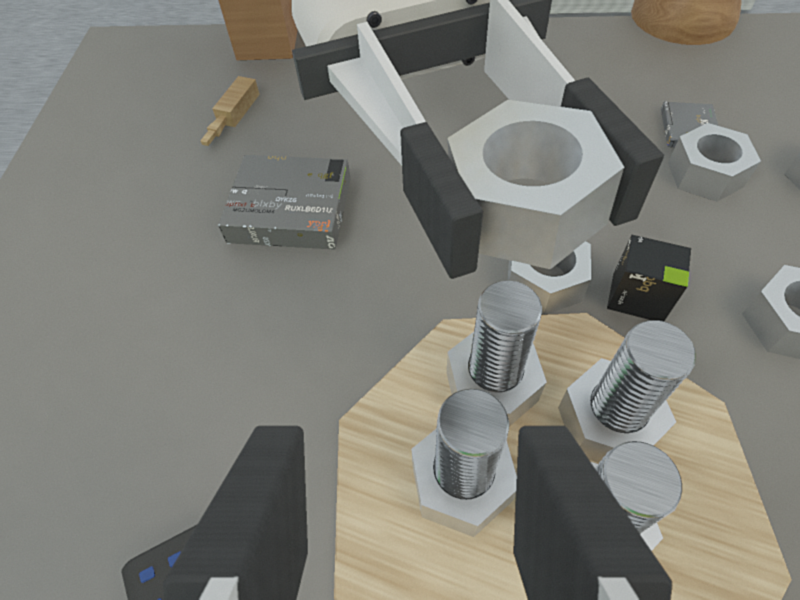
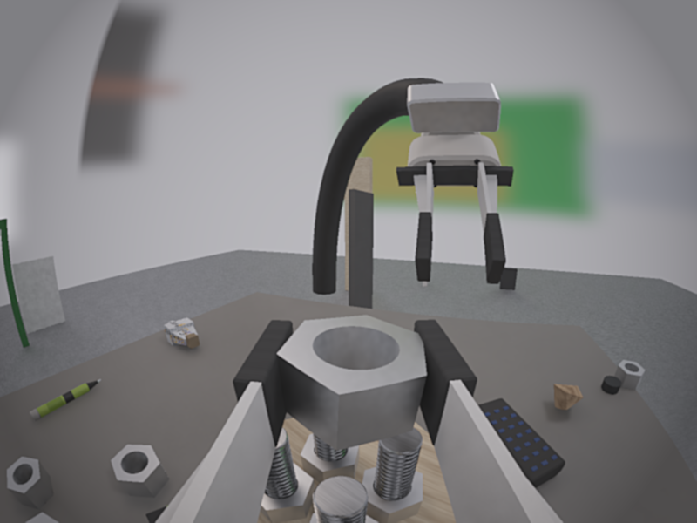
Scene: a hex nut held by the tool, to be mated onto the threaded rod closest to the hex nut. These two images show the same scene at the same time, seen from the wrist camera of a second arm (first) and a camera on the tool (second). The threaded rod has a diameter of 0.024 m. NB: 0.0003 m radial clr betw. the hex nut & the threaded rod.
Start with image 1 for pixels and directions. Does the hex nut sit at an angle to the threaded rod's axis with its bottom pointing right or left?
right

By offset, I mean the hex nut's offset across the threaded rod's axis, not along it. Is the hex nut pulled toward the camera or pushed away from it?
pulled

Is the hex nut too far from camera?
No
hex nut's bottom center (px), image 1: [525, 209]
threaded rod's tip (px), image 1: [510, 305]
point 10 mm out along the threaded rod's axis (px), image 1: [513, 289]
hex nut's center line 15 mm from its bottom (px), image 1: [530, 168]
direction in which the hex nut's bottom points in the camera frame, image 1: [0.10, 0.57, 0.81]
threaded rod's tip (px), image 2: [340, 495]
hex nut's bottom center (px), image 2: [352, 399]
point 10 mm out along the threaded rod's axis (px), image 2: [340, 483]
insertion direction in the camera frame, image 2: [0.00, 0.98, 0.18]
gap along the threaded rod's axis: 55.5 mm
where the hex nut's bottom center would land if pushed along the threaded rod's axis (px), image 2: [351, 490]
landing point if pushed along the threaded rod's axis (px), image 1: [502, 315]

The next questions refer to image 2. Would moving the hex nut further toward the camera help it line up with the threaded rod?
Yes

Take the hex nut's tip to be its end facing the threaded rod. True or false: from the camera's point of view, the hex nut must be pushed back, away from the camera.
False
